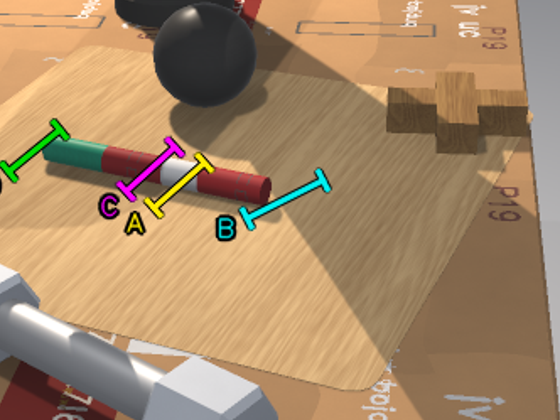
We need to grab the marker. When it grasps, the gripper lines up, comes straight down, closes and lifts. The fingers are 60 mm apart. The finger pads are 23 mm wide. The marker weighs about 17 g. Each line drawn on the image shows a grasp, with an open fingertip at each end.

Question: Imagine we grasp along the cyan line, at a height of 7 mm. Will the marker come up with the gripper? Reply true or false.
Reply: false
